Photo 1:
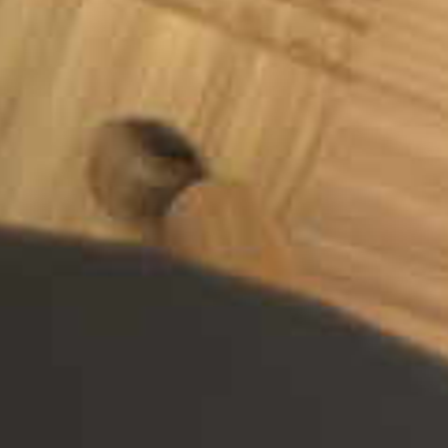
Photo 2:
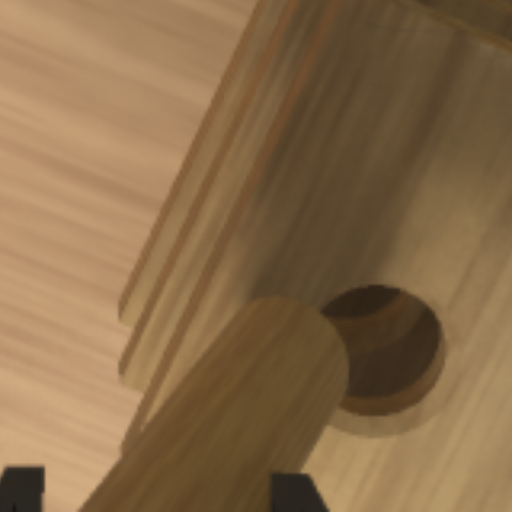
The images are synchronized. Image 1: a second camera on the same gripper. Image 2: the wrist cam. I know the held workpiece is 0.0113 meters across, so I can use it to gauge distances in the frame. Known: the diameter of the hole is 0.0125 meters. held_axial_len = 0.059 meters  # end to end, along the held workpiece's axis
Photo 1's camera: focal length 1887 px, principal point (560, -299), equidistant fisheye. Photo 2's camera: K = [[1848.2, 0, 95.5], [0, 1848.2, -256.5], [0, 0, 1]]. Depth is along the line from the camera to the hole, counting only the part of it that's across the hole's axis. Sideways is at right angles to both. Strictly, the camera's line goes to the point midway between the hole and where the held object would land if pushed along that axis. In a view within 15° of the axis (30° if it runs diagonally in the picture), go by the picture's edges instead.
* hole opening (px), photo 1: (141, 181)
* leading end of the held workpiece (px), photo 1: (218, 225)
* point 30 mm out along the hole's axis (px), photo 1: (73, 313)
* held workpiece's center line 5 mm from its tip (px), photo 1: (227, 250)
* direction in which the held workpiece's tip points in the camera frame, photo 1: [-0.34, -0.24, 0.91]
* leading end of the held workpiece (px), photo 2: (283, 361)
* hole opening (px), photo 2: (377, 358)
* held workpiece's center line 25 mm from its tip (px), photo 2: (197, 489)
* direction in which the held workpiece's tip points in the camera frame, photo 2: [0.34, -0.05, 0.94]
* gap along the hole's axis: 5.3 mm
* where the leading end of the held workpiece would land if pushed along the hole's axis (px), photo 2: (277, 332)
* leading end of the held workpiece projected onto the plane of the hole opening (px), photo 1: (226, 204)

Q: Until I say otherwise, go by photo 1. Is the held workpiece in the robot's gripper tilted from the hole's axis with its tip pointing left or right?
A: left

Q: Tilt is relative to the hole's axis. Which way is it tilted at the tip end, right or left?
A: left

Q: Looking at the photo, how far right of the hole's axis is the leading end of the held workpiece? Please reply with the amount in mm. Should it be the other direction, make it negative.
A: 9.0

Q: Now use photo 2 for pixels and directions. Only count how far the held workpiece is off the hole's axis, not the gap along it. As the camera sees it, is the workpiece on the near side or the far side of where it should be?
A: the near side

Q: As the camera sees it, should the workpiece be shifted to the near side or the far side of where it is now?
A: the far side
